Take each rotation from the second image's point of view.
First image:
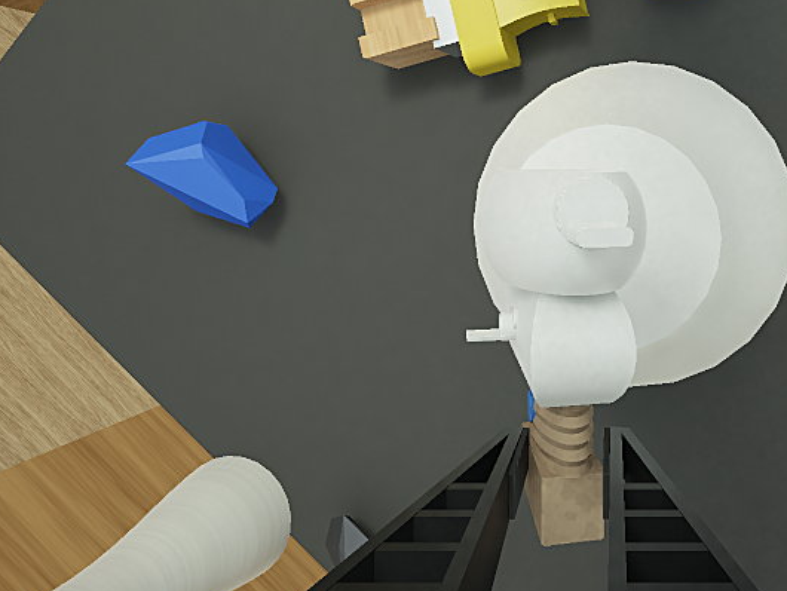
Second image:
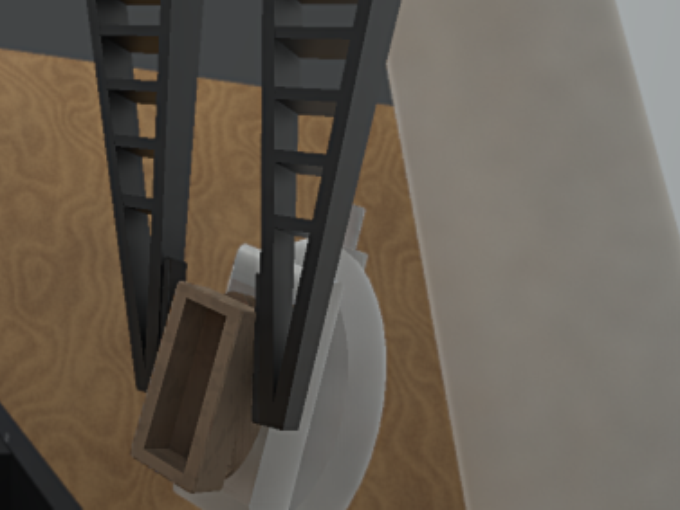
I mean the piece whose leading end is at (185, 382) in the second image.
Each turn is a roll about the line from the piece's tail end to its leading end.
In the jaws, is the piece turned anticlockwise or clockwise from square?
Clockwise

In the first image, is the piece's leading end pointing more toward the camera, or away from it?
Away
